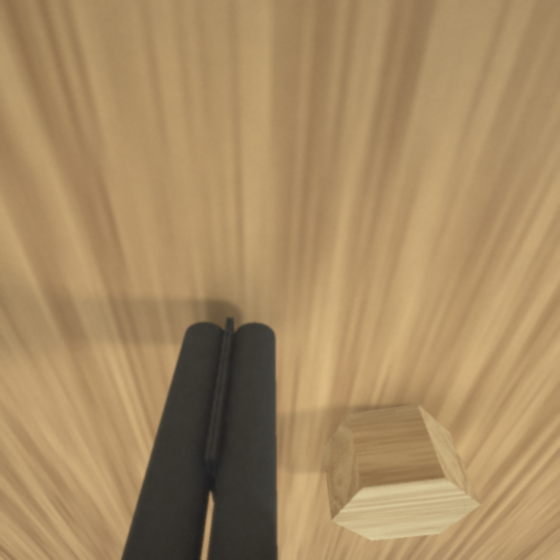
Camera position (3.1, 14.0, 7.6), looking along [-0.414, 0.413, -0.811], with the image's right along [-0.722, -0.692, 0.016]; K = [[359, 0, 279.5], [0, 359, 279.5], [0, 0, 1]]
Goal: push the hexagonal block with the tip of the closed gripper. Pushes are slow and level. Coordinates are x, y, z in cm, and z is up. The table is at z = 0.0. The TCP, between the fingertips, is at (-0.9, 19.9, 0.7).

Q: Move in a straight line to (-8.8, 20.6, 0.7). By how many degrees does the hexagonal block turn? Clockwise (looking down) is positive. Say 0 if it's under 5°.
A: 0

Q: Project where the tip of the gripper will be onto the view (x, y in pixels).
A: (386, 454)

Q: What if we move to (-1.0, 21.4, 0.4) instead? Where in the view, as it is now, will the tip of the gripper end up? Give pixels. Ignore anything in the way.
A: (202, 363)
